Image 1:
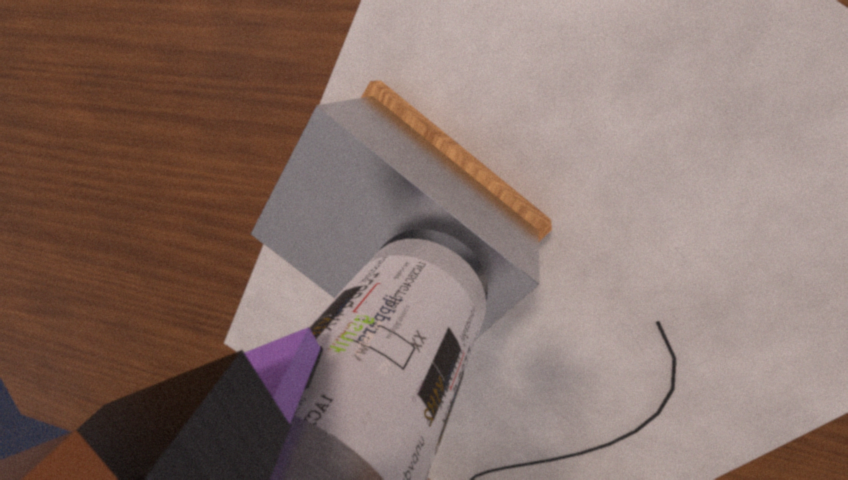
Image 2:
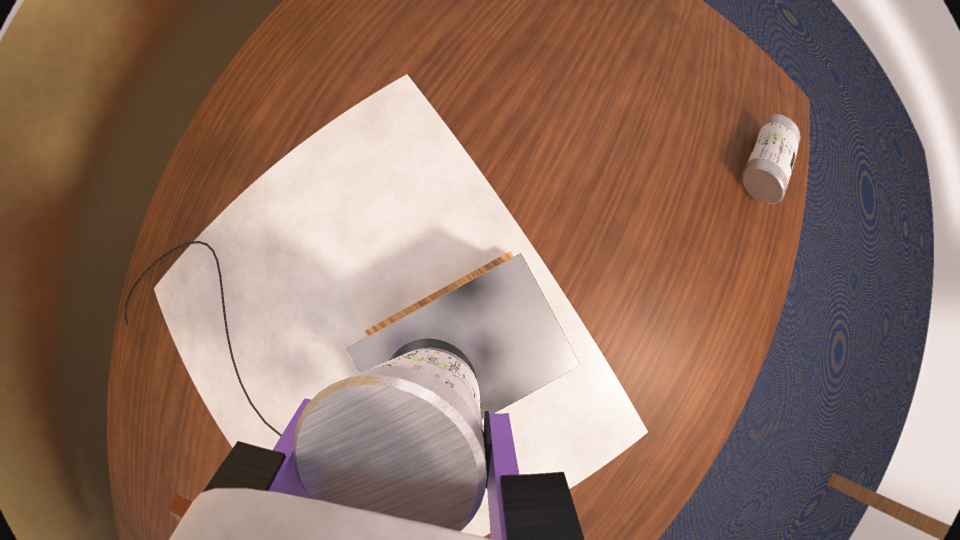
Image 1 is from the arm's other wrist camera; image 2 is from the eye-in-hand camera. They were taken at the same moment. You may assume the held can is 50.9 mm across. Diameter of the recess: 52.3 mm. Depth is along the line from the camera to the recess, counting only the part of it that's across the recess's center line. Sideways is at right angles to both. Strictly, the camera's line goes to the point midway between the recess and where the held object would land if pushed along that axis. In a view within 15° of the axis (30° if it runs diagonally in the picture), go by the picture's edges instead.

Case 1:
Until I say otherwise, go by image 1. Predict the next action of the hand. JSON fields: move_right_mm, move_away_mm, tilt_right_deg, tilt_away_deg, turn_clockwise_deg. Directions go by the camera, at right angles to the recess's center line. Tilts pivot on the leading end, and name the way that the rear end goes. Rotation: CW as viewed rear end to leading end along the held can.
{"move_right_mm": -0.5, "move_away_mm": 3.2, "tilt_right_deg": 4, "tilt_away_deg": -6, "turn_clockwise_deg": 0}
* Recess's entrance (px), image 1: (428, 284)
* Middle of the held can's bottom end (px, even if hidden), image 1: (425, 292)
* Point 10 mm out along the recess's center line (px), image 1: (422, 296)
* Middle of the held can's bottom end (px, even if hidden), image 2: (431, 394)
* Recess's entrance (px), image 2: (429, 384)
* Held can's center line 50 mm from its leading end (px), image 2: (415, 420)
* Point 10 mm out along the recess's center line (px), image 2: (427, 389)
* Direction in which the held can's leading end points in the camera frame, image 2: [-0.02, 0.16, 0.99]
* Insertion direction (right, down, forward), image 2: [-0.04, 0.04, 1.00]
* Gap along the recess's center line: 10.4 mm
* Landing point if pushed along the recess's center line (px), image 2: (433, 388)
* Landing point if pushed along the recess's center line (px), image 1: (431, 279)
